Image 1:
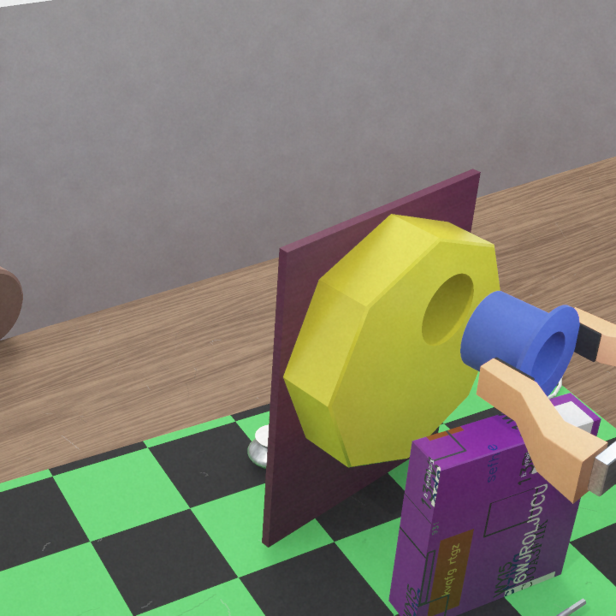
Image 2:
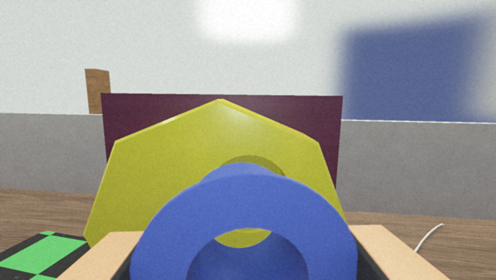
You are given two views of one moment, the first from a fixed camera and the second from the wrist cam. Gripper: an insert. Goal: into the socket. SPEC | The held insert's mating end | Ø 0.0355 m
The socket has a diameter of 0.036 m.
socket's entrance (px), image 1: [448, 310]
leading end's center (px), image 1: [484, 328]
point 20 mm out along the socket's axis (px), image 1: [483, 329]
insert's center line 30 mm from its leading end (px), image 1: [543, 357]
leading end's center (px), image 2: [240, 213]
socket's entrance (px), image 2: [248, 195]
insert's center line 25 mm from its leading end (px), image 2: [245, 262]
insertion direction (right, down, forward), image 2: [-0.02, -0.17, 0.98]
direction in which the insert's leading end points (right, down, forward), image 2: [-0.08, -0.16, 0.98]
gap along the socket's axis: 23 mm
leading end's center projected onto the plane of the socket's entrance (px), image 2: [241, 188]
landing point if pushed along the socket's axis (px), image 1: [444, 306]
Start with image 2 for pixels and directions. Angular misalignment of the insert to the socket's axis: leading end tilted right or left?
left
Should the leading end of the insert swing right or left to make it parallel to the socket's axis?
right
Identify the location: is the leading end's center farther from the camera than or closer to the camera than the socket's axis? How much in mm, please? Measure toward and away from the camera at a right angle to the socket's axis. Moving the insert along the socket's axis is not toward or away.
closer, 3 mm
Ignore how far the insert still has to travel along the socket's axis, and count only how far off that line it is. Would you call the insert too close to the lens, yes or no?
Yes
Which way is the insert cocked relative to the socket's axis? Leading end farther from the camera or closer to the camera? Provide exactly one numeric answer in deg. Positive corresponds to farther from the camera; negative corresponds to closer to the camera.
0
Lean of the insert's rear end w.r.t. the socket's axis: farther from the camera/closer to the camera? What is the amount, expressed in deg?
0°
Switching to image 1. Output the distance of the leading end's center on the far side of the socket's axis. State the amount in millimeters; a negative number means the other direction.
-4
